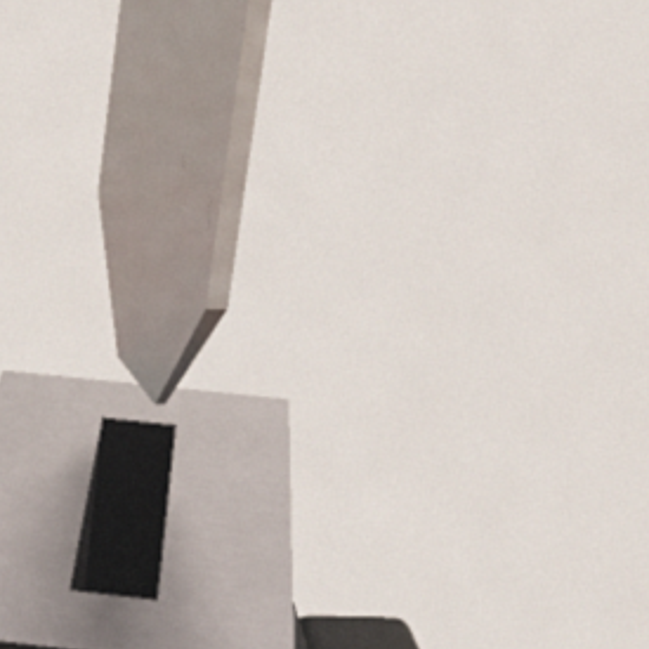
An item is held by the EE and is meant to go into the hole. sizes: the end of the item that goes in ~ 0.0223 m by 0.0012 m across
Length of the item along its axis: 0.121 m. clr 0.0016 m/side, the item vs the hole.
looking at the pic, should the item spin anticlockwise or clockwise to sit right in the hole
clockwise
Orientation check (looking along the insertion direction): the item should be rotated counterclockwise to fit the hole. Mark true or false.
False
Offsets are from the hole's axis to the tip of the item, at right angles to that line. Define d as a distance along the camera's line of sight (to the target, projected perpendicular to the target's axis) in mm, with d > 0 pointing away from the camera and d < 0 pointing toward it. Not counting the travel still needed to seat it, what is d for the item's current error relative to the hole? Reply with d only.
12
